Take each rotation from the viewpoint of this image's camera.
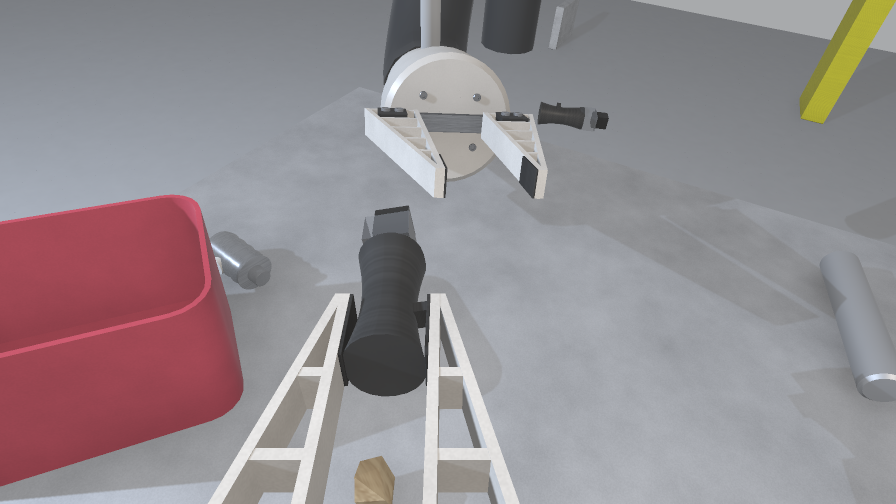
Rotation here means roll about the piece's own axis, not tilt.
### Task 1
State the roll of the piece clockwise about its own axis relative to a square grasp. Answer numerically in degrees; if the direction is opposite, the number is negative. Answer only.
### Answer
-9
